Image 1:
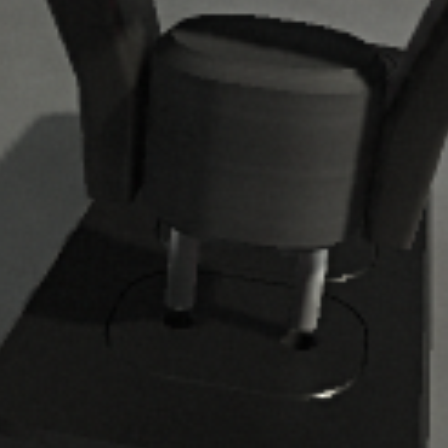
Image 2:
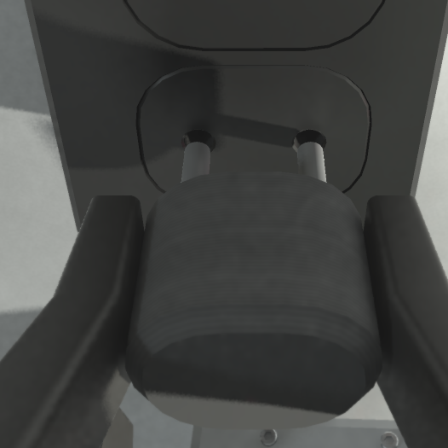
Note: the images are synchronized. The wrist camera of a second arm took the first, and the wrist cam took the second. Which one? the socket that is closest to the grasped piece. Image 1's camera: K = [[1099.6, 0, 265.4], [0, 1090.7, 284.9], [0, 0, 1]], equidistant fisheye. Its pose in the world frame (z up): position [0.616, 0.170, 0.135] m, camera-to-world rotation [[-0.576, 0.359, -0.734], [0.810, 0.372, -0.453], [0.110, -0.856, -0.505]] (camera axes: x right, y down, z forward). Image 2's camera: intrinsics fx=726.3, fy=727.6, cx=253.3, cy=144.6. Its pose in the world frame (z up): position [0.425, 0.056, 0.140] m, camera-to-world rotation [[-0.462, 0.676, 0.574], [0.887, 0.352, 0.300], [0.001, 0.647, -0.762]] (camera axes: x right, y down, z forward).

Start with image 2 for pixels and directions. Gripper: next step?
It's lined up and straight, so guide it straight in.
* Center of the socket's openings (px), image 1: (238, 328)
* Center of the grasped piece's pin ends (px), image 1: (240, 316)
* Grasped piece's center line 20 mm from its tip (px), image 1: (254, 199)
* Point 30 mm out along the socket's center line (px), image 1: (259, 151)
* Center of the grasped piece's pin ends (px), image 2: (253, 149)
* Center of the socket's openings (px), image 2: (253, 142)
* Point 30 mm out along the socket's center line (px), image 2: (253, 280)
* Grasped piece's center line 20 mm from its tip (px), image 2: (253, 237)
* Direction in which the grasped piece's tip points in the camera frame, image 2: [0.00, -0.65, 0.76]
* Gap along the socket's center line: 2.2 mm
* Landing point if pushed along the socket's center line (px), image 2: (253, 141)
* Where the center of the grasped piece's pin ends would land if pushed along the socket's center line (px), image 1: (238, 328)
